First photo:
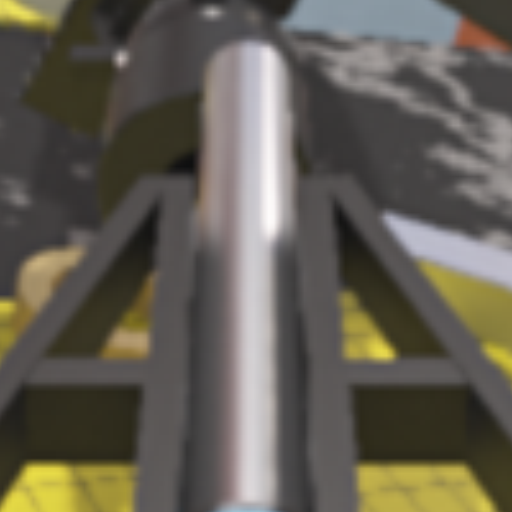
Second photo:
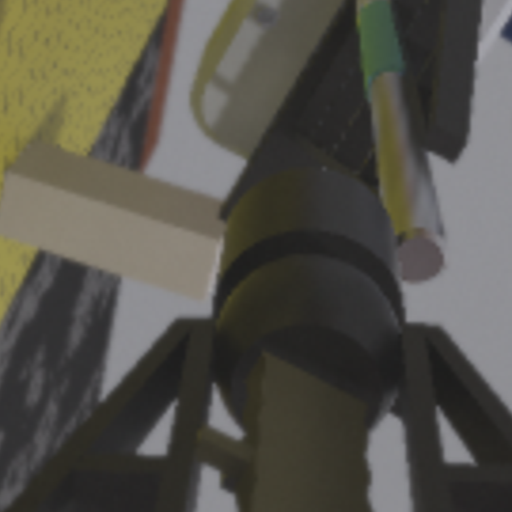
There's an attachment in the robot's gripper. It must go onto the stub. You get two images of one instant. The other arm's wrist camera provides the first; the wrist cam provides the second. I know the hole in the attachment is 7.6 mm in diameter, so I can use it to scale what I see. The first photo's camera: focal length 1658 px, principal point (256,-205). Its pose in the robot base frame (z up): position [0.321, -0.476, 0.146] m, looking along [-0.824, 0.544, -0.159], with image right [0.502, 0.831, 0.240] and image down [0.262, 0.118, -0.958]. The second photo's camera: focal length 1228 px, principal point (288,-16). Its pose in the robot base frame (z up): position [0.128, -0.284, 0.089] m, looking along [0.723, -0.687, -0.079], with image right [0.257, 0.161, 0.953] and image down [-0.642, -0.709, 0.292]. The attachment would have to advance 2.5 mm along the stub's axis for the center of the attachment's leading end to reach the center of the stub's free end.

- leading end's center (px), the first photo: (204,187)
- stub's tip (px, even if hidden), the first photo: (246,76)
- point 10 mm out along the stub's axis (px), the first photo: (246,26)
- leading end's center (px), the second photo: (309,246)
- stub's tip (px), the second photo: (419,259)
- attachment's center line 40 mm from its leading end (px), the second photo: (304,481)
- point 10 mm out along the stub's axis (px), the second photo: (426,304)
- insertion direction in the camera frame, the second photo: [0.03, -0.25, 0.97]
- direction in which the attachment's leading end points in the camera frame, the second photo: [0.03, -0.25, 0.97]
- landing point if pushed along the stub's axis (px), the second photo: (309,236)
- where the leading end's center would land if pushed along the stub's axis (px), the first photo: (204,202)
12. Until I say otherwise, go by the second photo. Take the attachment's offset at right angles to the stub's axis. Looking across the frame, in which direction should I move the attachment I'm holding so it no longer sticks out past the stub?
To the right.
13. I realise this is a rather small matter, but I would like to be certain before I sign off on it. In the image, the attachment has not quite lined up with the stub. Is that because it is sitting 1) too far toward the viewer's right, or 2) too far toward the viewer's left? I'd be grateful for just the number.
2
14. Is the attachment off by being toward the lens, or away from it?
Toward the lens, 3.7 mm.
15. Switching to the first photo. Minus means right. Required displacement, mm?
-3.3 mm
